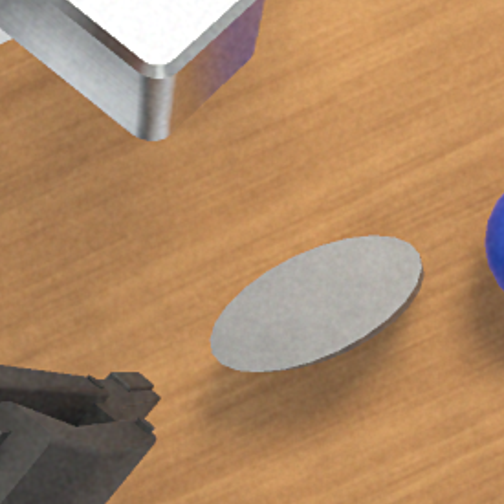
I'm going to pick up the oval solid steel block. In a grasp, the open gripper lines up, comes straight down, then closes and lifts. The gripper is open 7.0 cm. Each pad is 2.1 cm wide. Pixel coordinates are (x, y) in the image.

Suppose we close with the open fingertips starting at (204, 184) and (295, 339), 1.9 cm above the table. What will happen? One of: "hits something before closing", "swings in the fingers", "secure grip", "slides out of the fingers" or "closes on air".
hits something before closing
